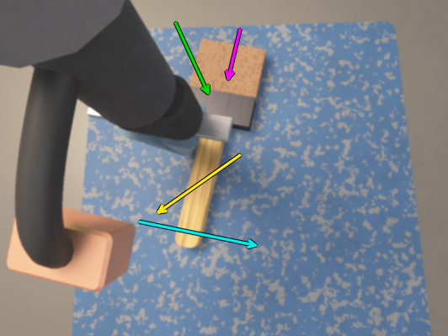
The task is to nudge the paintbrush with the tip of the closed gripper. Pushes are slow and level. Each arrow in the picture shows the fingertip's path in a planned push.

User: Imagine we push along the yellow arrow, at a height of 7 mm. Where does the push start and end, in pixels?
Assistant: From [239, 155] to [158, 212]

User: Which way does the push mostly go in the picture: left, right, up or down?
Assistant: left

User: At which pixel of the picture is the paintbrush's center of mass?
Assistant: [217, 118]

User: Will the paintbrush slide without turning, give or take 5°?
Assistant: No
